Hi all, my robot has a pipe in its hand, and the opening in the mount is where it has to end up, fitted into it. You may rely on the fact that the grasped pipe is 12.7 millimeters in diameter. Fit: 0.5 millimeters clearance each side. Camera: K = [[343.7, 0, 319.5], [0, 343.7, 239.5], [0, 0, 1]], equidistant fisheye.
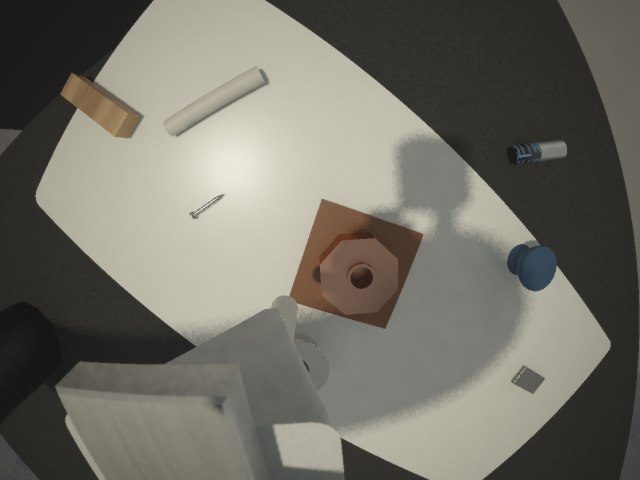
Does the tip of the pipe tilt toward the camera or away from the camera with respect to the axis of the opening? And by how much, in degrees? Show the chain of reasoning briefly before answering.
If it were straight, the pipe would be seen about 23° from end-on
It's seen about 20° from end-on
Its rear end leans 23 - 20 = 3° toward the camera, so its tip points away from the camera
=> Away, 3°
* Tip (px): (284,308)
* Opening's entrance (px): (361,278)
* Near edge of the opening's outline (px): (360,267)
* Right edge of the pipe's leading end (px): (297,306)
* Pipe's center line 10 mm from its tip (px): (282,315)
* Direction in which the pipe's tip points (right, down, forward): [-0.01, -0.13, 0.99]
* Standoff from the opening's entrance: 44.8 mm
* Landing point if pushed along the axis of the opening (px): (290,278)
